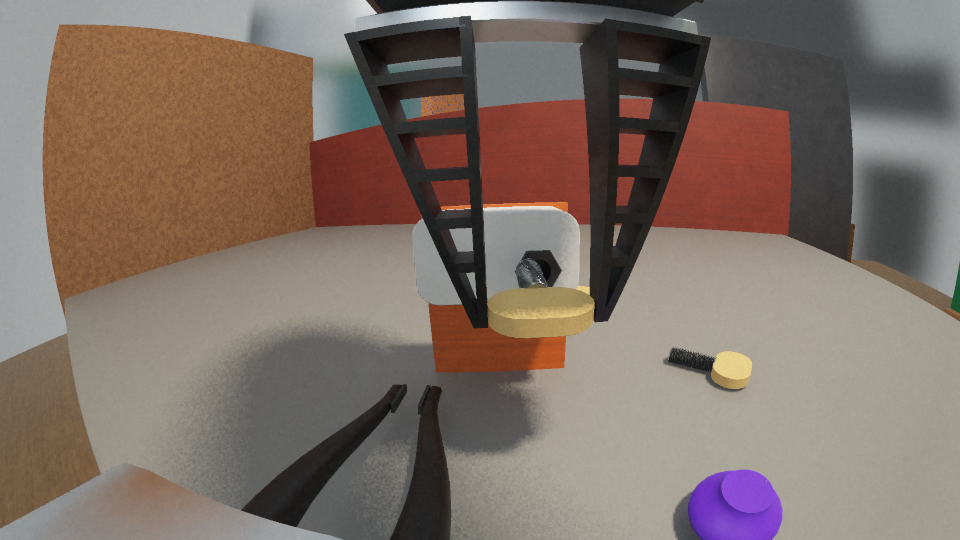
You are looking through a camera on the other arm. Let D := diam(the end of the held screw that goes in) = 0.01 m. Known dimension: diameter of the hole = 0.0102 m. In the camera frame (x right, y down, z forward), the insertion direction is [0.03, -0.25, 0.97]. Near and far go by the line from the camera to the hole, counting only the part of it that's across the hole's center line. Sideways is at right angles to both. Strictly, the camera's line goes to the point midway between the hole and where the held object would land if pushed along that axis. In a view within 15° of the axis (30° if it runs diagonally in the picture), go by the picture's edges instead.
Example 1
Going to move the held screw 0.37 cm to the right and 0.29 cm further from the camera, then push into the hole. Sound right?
Not yet. Swing the held screw's tail end 4° nearer to the camera, pivoting on its tip. Then make that move, and guide it straight in.
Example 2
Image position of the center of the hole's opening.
(538, 271)
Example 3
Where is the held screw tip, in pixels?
(527, 269)
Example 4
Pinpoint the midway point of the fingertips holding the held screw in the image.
(540, 319)
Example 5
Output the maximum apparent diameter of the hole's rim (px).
25
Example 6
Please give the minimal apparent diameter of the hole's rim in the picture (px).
24
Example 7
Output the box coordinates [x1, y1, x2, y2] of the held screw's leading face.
[515, 258, 539, 281]
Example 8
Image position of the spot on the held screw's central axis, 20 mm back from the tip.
(533, 288)
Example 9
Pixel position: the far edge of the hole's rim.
(543, 282)
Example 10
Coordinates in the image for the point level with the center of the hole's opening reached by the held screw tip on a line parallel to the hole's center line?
(527, 269)
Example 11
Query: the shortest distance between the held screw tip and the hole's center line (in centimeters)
0.47
